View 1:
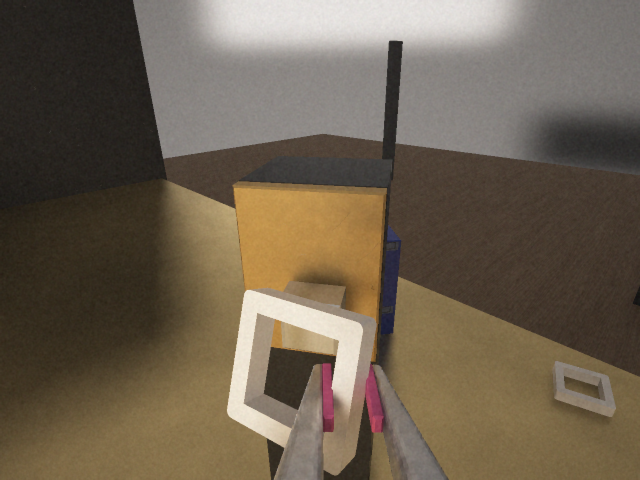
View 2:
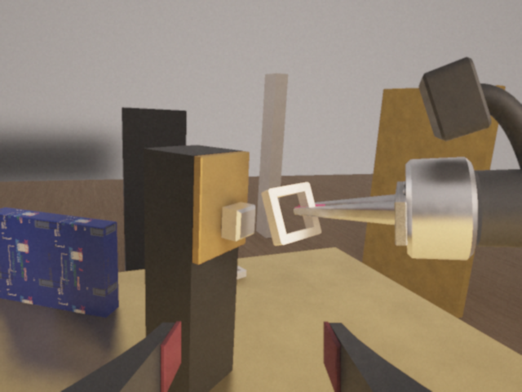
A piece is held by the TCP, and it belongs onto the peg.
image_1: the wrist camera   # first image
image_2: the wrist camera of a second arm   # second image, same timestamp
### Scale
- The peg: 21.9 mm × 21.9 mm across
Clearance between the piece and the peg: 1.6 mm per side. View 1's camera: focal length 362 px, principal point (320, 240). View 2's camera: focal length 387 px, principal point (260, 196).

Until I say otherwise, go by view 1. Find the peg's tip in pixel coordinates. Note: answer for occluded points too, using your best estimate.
(308, 331)

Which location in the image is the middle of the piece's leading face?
(305, 366)

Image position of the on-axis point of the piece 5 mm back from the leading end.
(295, 370)

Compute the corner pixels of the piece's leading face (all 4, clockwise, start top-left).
(264, 286), (378, 318), (354, 460), (247, 404)

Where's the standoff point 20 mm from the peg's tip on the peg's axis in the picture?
(292, 372)

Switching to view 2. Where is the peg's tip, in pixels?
(247, 223)

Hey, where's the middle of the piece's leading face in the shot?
(288, 214)

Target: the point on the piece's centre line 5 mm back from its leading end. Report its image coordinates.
(292, 212)

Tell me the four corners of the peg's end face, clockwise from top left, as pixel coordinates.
(241, 213), (255, 208), (254, 232), (239, 238)

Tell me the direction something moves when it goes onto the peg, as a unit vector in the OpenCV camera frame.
[-0.84, -0.16, 0.51]

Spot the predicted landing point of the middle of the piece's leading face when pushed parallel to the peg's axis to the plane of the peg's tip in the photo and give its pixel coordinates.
(253, 206)

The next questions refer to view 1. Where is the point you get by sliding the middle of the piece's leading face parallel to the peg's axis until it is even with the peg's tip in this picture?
(326, 307)

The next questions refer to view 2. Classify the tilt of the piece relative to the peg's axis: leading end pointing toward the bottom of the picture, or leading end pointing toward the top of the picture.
down

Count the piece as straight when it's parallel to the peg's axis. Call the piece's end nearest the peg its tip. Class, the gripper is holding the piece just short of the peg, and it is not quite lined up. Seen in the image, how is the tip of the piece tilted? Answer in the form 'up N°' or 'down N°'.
down 16°

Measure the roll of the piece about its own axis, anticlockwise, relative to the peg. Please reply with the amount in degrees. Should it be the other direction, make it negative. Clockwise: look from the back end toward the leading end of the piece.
-1

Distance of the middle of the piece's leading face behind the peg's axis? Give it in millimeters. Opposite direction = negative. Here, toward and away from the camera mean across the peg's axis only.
3

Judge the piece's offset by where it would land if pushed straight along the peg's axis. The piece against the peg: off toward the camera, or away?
away

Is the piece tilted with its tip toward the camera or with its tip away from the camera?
It's tilted 27° with its tip away from the camera.

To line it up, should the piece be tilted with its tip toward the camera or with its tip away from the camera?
Tilt it 27° with its tip toward the camera.

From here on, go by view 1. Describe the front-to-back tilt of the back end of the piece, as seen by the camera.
Leaning toward the camera

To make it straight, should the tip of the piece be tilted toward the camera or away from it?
The tip should be tilted 18° toward the camera.
